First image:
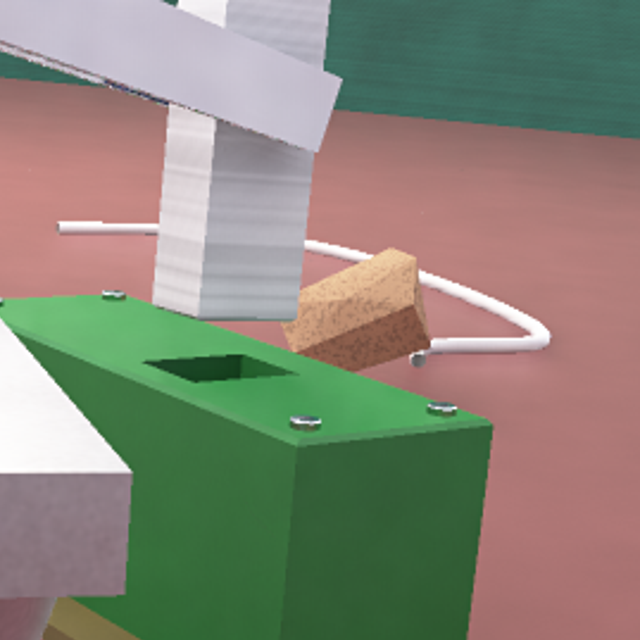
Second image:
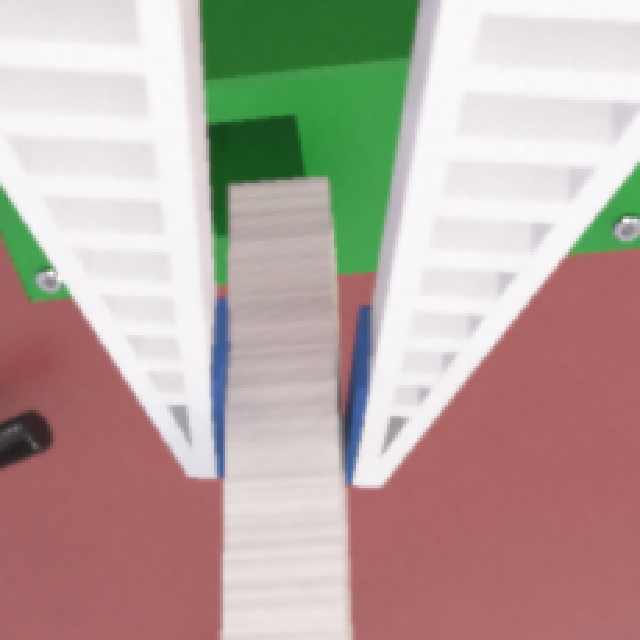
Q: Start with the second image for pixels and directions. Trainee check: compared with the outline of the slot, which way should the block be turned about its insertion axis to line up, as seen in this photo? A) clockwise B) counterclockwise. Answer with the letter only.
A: B
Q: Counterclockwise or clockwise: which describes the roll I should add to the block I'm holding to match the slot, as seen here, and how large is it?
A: Counterclockwise, 3°.
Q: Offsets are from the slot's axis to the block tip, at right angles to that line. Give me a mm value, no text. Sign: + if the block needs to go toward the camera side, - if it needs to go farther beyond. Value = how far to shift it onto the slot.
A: 2.4
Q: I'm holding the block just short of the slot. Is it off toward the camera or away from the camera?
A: It's off away from the camera.
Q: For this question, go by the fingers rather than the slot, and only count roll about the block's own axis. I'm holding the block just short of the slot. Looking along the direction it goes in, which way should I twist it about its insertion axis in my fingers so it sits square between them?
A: Clockwise
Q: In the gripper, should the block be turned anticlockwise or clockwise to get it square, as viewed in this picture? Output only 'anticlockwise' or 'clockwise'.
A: clockwise
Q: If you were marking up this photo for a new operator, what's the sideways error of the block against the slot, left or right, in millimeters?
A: Right, 5.1 mm
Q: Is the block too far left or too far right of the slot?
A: right
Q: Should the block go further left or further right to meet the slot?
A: left
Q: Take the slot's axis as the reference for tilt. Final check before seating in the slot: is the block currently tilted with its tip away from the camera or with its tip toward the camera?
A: It is tilted with its tip 2° toward the camera.
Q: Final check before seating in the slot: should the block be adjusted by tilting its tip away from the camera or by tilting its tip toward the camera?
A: It should be adjusted by tilting its tip 2° away from the camera.
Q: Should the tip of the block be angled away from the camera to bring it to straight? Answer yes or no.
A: yes
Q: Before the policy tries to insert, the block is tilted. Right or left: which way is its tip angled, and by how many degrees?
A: Left, 3 degrees
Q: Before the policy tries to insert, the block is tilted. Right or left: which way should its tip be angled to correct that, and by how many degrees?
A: Right, 3 degrees
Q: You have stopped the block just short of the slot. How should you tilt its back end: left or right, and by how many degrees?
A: Left, 3°
